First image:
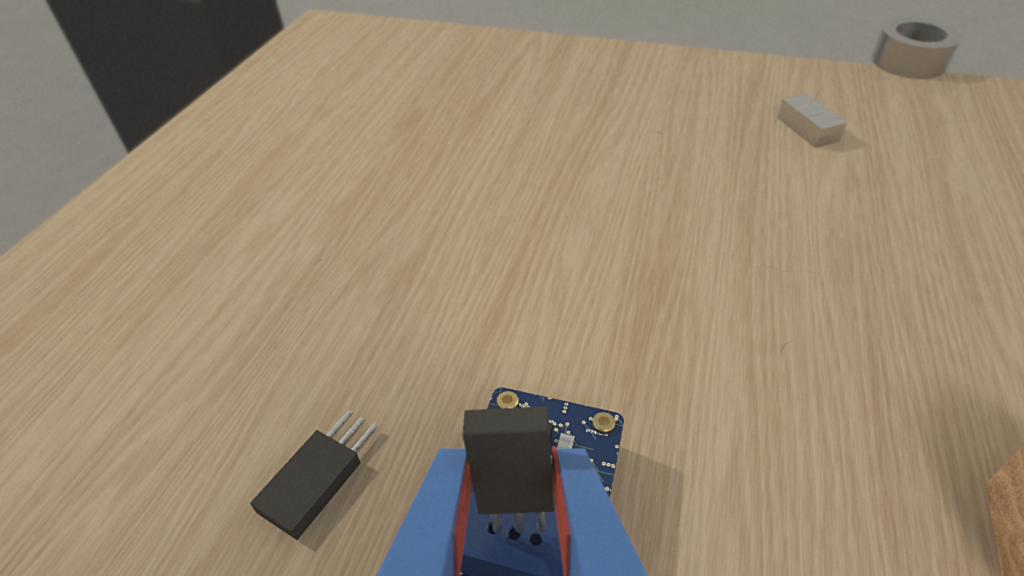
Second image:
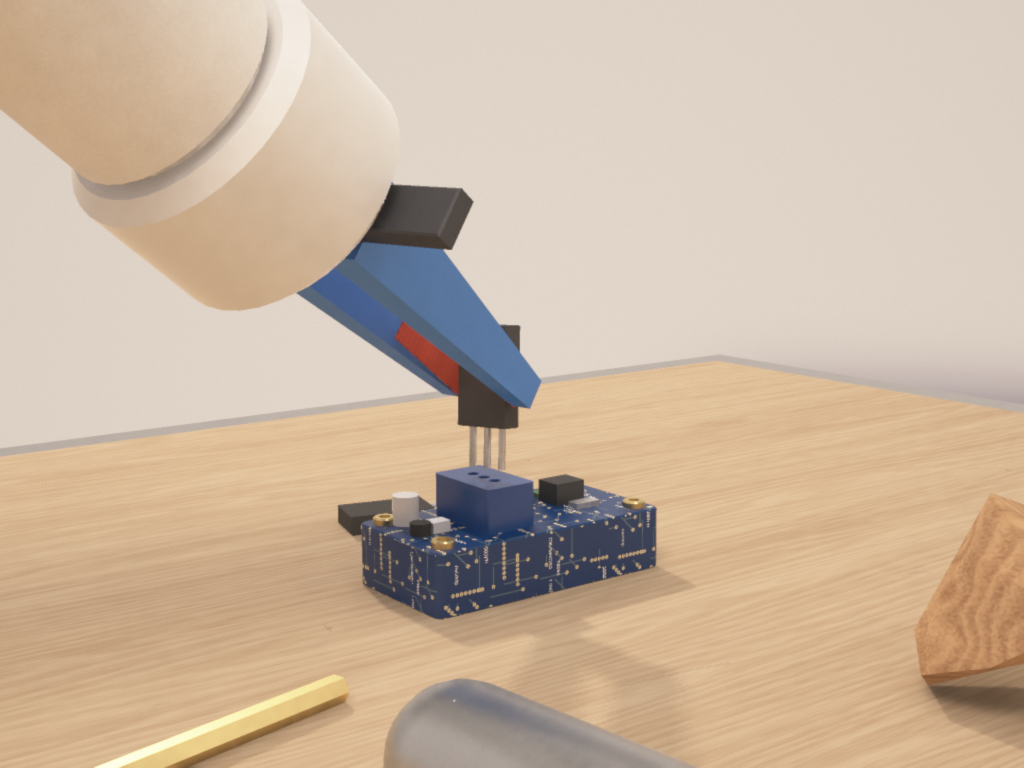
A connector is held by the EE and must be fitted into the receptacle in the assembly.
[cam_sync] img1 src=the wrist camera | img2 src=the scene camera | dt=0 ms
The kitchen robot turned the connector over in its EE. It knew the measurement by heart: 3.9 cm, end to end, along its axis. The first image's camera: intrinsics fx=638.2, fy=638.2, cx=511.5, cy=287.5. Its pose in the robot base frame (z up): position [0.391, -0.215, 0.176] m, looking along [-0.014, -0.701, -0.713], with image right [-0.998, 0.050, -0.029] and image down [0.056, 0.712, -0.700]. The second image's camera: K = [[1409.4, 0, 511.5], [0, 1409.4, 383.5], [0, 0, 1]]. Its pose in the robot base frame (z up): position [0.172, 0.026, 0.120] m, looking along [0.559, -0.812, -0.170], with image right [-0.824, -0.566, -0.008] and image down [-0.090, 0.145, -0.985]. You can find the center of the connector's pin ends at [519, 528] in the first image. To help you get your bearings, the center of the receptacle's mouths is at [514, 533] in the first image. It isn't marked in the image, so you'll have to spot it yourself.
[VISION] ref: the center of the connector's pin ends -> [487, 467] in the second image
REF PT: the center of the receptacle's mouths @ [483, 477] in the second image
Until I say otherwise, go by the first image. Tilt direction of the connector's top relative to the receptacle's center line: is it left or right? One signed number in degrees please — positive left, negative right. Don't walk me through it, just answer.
3

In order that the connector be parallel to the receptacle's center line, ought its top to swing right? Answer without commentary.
Yes

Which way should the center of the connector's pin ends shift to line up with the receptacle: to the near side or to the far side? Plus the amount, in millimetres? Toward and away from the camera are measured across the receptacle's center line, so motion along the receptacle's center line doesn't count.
Far side, 0.2 mm

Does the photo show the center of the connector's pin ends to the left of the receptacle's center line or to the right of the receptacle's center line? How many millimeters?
Right, 1.3 mm

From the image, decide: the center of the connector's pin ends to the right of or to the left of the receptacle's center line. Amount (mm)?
Right, 1.3 mm

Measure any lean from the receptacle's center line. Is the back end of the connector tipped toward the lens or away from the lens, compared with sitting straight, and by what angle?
Away from the lens, 6°

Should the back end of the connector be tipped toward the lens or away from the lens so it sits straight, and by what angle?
Toward the lens, 6°

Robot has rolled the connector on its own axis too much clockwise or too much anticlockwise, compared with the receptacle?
anticlockwise
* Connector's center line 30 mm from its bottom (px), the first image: [509, 448]
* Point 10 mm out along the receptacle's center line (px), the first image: [513, 514]
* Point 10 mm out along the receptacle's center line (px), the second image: [483, 441]
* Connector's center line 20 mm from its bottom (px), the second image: [488, 394]
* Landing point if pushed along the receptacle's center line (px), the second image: [487, 477]
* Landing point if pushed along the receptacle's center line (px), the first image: [520, 533]
